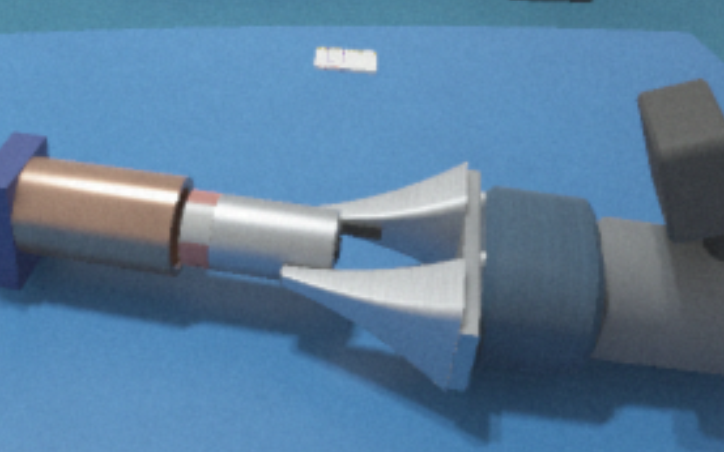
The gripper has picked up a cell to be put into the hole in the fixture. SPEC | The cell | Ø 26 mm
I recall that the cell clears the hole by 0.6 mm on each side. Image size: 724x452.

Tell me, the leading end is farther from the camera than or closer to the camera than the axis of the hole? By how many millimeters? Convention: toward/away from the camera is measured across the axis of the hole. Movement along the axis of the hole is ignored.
Unclear from this view: somewhere between 3 mm closer and 13 mm farther. A closer look or another angle would help.
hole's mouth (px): (182,227)
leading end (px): (188,227)
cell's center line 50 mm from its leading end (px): (336,249)
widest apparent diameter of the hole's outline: 81 px
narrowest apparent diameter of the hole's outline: 18 px
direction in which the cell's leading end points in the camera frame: [-0.97, -0.13, 0.21]
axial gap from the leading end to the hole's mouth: 2 mm
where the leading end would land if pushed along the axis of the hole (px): (182,226)
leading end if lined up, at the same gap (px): (188,227)
